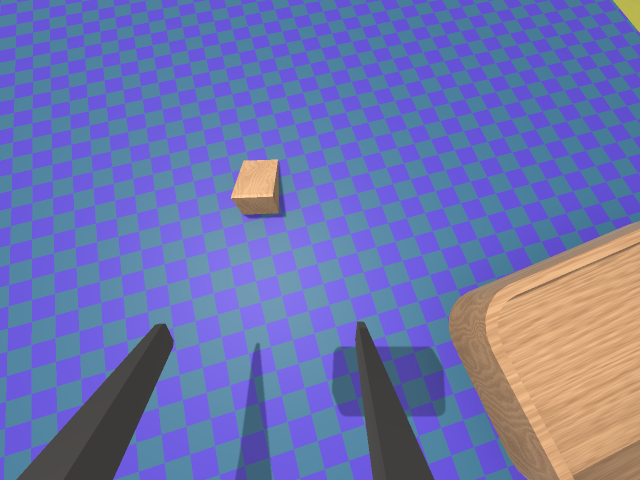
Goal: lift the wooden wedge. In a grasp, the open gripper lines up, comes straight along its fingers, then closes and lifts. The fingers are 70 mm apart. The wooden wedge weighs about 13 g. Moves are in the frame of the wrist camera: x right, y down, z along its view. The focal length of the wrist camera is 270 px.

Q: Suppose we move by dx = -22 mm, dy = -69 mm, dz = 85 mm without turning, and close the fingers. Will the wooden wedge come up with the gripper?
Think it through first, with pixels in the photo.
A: Open fingertips: (206, 189) and (307, 189)
Their height above the table: 24 mm
Way in: clear.
The fingers overlap it by 11 mm from their tips.
Width at the pads: 27 mm
Once gripped, the pads press on it head-on.
Weight: about 13 g
Center of mass: (258, 188)
The pads can hold that.
Answer: Yes.
